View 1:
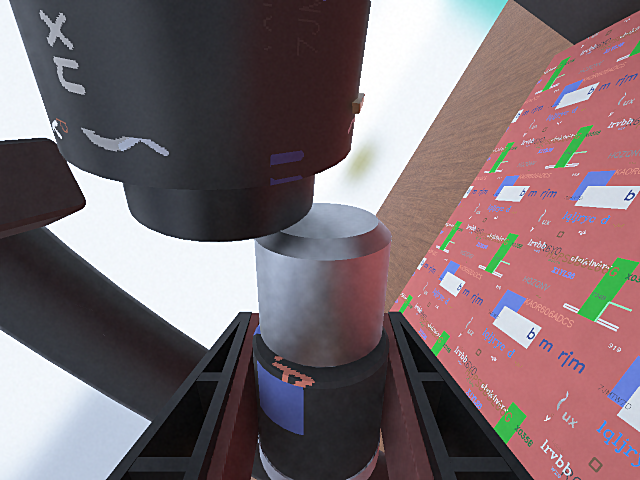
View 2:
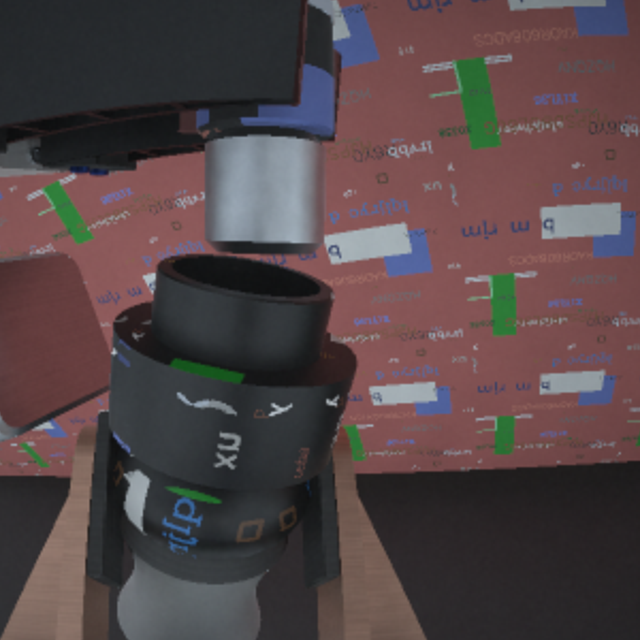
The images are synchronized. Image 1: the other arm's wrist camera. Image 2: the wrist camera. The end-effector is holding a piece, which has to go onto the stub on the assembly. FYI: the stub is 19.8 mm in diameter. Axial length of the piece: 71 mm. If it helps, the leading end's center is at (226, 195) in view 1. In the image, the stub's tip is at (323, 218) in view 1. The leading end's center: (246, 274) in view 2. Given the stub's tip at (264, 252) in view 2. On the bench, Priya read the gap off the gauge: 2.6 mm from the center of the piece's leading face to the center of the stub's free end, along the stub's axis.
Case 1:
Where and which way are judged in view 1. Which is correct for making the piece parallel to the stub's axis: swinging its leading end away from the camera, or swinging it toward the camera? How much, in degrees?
Toward, 11 deg
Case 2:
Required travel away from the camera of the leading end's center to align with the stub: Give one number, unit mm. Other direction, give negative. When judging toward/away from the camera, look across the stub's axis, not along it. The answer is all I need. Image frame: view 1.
-4
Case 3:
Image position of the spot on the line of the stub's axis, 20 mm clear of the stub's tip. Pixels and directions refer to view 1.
(325, 61)
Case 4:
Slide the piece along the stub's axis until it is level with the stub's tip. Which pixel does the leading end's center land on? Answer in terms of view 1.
(228, 212)
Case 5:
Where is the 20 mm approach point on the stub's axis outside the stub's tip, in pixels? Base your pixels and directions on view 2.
(261, 367)
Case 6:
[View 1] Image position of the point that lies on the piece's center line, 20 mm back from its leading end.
(215, 36)
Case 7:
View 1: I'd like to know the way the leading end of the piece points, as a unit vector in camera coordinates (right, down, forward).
[-0.09, 0.84, 0.54]
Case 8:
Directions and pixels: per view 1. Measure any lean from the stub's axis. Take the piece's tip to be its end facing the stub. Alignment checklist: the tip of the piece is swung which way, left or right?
left
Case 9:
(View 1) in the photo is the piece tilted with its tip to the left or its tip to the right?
left
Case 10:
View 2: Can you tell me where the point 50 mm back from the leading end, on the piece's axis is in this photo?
(201, 540)
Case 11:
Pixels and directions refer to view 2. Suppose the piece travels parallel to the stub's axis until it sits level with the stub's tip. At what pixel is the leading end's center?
(247, 256)
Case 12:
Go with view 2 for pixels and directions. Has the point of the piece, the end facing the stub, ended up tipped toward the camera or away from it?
Toward the camera
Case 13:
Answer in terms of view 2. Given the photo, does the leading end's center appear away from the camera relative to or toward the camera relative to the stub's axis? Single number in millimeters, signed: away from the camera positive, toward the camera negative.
-14
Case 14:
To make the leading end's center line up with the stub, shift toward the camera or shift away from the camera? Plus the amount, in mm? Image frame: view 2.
Away, 14 mm
